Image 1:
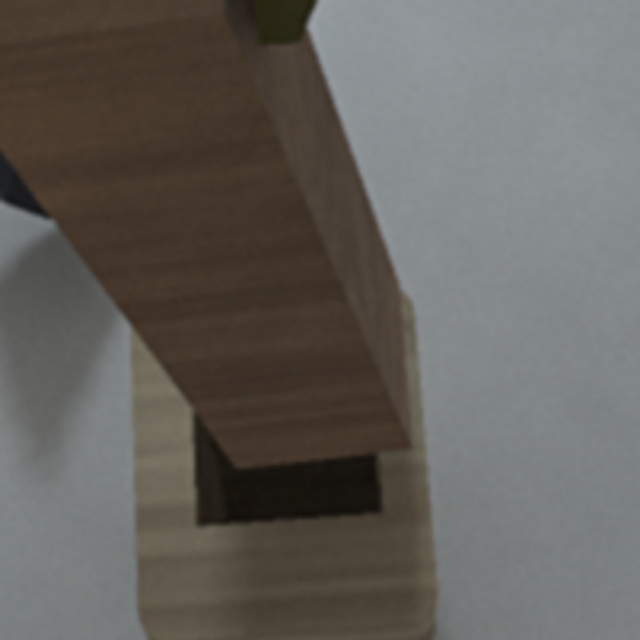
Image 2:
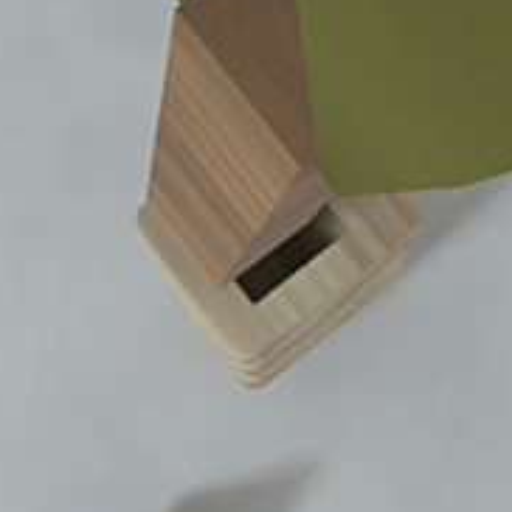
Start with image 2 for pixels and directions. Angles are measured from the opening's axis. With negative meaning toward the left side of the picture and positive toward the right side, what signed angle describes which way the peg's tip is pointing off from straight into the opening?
-7.5°

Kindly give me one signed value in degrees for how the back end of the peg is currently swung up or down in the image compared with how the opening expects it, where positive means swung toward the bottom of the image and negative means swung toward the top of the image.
+3.5°

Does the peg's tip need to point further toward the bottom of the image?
Yes

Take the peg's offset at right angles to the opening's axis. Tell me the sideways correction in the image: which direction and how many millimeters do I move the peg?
Right, 6.8 mm

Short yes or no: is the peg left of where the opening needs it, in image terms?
Yes

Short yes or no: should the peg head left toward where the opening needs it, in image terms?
No
